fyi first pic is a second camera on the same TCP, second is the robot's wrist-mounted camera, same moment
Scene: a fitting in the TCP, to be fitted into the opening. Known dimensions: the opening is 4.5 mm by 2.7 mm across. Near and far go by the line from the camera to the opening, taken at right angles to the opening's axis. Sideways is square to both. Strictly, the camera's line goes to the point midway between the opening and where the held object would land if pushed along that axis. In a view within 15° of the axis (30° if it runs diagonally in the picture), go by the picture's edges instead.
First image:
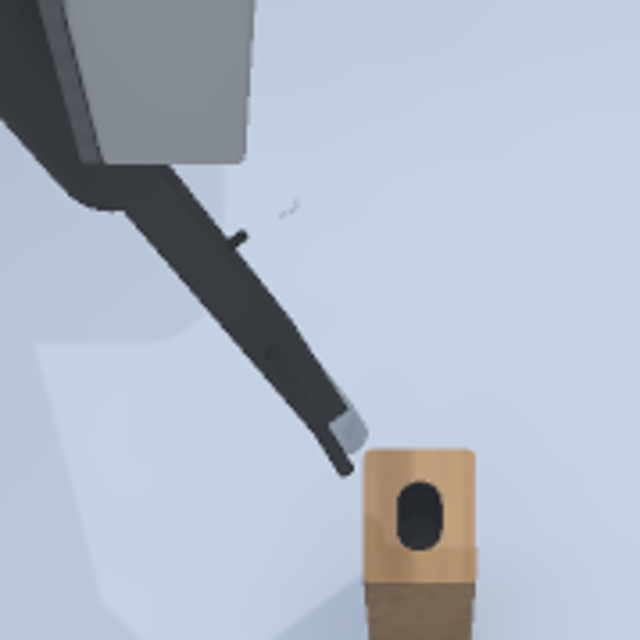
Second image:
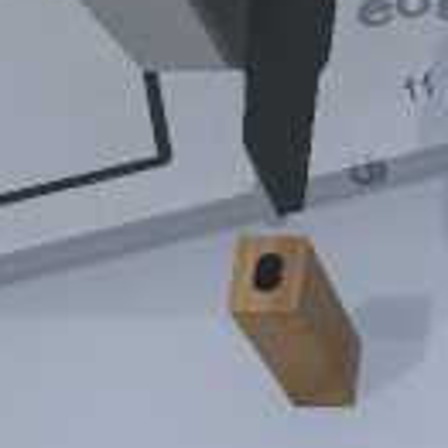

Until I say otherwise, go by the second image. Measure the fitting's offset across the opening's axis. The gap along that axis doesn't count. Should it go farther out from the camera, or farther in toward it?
Farther out from the camera, 3.1 mm.

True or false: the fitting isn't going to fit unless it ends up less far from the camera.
False

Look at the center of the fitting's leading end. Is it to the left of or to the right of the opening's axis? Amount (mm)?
right, 3.2 mm

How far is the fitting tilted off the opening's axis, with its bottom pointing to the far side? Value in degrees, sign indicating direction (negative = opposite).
16

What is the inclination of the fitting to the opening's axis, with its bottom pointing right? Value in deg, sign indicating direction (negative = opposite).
-14

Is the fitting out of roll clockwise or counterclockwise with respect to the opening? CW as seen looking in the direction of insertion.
counterclockwise

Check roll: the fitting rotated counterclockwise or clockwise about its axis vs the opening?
counterclockwise

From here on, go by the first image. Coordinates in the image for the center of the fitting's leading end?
[343, 426]

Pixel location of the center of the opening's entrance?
[419, 516]

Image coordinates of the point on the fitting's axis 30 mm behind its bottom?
[76, 100]

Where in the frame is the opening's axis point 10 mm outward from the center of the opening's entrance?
[419, 453]

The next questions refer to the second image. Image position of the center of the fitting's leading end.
[271, 209]

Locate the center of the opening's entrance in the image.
[268, 272]

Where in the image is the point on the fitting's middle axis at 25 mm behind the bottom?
[281, 45]

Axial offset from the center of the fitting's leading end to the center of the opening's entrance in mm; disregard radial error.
11.7 mm

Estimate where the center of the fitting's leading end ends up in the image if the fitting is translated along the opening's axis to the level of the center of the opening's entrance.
[309, 280]

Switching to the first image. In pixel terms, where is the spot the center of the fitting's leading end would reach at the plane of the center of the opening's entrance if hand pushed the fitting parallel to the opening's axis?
[351, 502]
